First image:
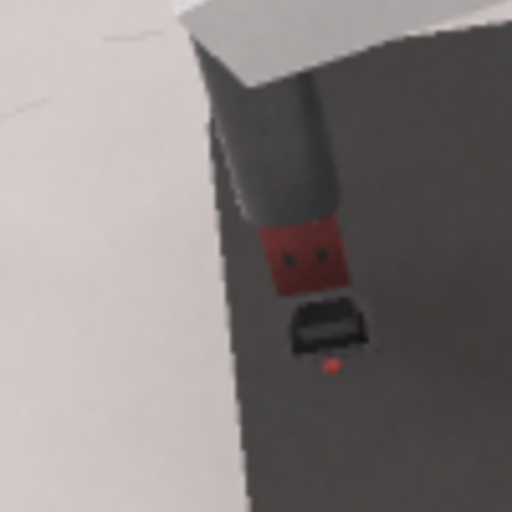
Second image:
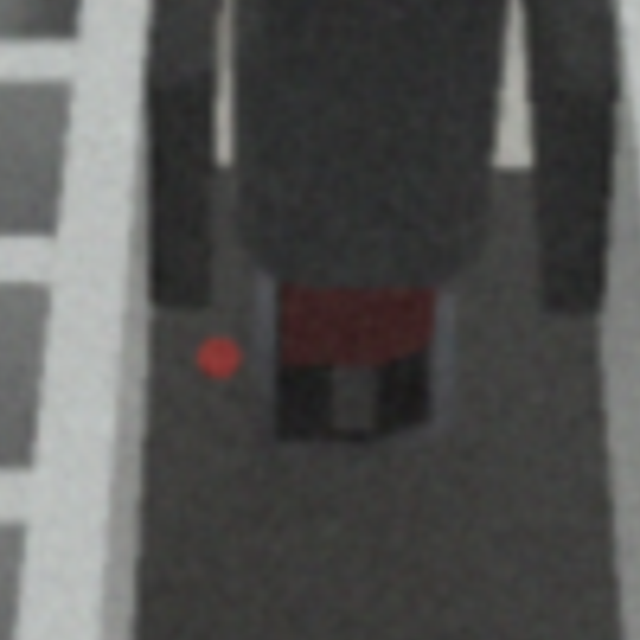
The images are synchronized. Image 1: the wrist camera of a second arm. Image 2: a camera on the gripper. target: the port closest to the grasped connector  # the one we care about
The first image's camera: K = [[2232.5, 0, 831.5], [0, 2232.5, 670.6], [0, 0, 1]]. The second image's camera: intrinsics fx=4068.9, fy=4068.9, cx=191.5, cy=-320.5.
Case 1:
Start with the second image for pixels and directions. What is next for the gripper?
It's lined up and straight, so push it straight in.
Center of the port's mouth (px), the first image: [327, 325]
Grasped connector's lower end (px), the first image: [312, 270]
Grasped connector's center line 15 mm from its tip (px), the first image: [284, 169]
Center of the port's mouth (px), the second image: [353, 362]
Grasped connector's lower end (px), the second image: [357, 291]
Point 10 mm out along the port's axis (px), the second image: [358, 281]
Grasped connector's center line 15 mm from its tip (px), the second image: [362, 157]
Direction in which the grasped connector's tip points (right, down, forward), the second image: [0.02, 0.53, 0.85]
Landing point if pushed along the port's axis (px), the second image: [353, 361]
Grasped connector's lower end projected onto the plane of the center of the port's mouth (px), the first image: [326, 325]
